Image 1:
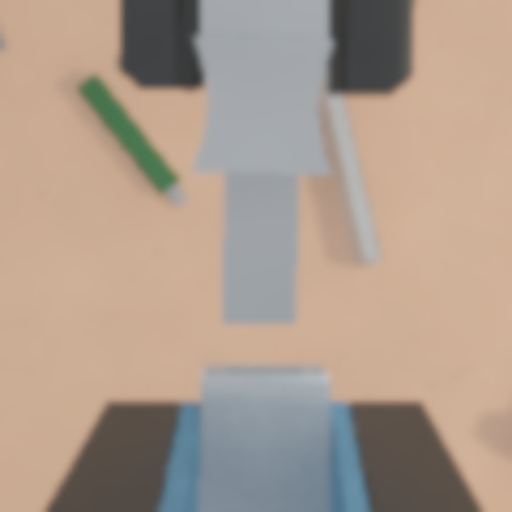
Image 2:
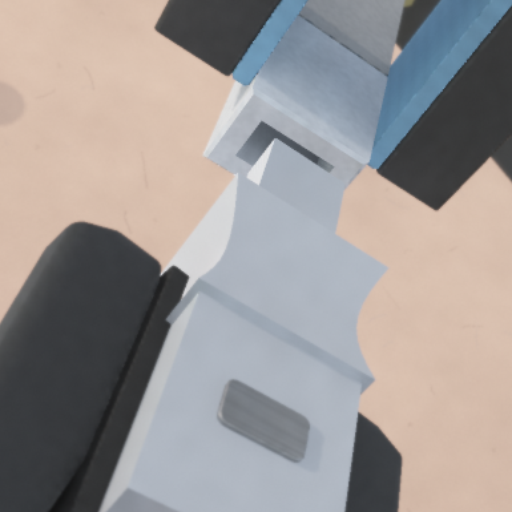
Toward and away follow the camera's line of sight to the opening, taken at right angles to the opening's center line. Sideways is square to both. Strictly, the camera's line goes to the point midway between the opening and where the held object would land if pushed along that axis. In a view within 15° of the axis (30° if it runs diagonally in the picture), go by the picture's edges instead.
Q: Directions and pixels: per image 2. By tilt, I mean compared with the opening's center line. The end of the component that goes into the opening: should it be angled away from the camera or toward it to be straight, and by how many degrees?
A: Toward the camera, 6°
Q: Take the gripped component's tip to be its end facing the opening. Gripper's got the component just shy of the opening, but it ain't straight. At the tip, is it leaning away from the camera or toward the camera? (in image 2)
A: Away
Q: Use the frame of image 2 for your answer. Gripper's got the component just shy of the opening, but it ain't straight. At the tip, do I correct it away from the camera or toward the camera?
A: Toward
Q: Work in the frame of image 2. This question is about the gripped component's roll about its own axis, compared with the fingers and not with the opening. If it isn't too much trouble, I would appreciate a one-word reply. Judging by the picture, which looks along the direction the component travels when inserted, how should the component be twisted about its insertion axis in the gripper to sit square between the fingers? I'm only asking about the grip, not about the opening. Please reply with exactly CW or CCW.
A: CW
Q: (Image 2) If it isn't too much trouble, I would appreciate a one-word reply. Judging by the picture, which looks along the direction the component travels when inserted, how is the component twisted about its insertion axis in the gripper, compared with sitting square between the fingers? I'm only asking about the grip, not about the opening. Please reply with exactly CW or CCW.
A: CCW
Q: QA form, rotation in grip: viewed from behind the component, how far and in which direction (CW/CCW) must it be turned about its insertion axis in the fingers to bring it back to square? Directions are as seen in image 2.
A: 9° CW
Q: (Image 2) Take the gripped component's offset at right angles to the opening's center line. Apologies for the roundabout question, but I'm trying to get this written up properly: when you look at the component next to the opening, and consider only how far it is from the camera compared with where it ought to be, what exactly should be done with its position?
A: Move it farther from the camera
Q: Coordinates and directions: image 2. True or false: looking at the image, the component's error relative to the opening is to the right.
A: True
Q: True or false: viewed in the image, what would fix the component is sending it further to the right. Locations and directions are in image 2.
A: False
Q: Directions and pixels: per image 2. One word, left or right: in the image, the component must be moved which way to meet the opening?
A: left
